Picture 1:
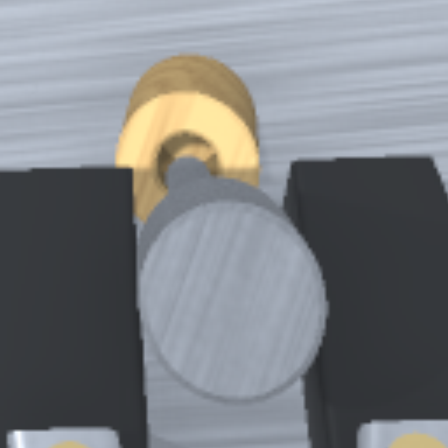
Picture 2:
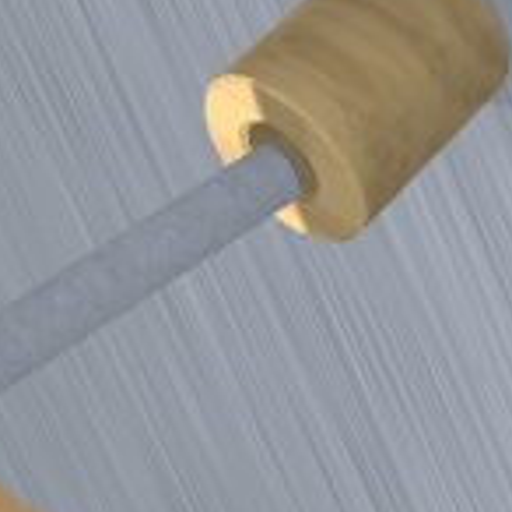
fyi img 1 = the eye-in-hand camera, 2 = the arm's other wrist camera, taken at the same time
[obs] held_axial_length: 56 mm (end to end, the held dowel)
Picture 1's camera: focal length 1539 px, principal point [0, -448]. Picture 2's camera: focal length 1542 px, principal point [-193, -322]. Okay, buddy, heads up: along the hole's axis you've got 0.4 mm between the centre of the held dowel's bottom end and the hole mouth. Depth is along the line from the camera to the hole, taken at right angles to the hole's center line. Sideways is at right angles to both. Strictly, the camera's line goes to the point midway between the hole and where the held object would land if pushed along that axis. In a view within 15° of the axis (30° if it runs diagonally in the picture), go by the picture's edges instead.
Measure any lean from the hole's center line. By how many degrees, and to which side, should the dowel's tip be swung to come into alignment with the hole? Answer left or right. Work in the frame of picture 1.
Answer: 3.5 degrees, right
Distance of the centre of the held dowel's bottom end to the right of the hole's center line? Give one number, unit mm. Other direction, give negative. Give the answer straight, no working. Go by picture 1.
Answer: 0.2
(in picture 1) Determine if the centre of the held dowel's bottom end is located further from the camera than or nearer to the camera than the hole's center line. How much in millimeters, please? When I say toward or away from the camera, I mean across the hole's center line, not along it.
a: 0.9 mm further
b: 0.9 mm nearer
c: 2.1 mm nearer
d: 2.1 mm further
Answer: a
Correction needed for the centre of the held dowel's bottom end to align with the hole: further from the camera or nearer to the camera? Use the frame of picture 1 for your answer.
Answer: Nearer
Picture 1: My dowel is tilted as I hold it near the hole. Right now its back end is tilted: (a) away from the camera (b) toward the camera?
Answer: b
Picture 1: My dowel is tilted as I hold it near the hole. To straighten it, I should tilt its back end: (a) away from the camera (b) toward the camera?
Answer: a
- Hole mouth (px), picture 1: [187, 167]
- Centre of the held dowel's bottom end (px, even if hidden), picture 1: [188, 178]
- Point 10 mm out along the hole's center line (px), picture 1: [184, 198]
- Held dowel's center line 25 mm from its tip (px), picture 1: [203, 220]
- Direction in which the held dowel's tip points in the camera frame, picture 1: [0.07, 0.26, 0.96]
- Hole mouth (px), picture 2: [278, 161]
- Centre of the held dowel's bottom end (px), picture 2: [284, 168]
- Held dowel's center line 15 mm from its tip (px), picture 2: [119, 274]
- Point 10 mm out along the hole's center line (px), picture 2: [188, 248]
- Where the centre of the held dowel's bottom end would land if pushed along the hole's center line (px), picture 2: [288, 164]
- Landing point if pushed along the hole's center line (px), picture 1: [188, 177]
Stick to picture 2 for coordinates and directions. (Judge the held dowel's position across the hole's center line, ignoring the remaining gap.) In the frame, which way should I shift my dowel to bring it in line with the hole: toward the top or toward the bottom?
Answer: top
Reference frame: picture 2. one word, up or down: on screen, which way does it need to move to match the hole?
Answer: up
